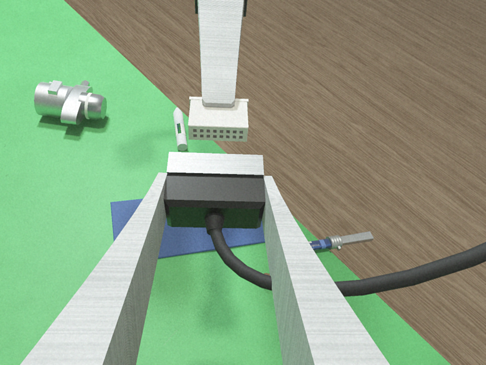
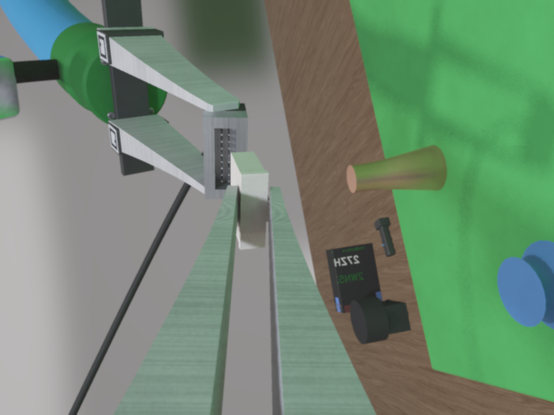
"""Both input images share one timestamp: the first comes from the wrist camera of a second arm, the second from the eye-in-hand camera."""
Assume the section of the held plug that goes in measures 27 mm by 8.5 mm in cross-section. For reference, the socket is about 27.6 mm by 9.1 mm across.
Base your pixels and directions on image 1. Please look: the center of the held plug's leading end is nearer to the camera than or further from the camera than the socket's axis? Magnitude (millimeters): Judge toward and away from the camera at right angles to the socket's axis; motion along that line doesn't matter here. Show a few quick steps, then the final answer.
Image 1: leading end at (218, 133), socket at (215, 168)
Image 2: leading end at (241, 185), socket at (225, 160)
Let g be the gap along the axis, d the offset away from image 1's camera, and s the offset to the right in image 1
s ≈ 0.6 mm
In image 1 it looks 15.5 mm out along the axis: 0.78 g - 0.62 d = 15.5
In image 2 it looks 5.4 mm across the axis (right is positive): 1.0 d - 0.06 s = 5.4
Solving: g = 24.2 mm, d = 5.4 mm
So: 5.4 mm further
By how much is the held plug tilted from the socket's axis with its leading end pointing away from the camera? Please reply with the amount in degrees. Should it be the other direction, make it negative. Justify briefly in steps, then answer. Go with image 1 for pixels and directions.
Leading end at (218, 133)
20 mm back along its center line: (218, 107)
If it were straight, that would be at (218, 103)
The difference has a component of 3.9 px further from the camera
At about 1.53 px/mm, that's 3.9 / 1.53 = 2.5 mm
Its rear end leans asin(2.5 / 20) = 7° that way, so its leading end points nearer to the camera
So: -7
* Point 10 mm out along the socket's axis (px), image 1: (216, 149)
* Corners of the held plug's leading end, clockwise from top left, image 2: (230, 152), (253, 151), (251, 216), (230, 217)
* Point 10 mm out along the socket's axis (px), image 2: (226, 169)
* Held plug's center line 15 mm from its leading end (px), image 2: (249, 203)
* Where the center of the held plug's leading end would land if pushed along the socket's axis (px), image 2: (238, 161)
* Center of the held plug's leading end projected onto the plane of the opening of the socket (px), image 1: (217, 176)
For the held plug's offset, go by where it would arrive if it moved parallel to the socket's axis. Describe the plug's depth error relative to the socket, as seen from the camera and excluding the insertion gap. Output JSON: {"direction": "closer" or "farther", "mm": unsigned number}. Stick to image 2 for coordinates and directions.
{"direction": "farther", "mm": 1.1}
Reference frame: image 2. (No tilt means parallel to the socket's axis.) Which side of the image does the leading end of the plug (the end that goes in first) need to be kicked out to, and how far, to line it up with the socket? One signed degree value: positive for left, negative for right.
-7°
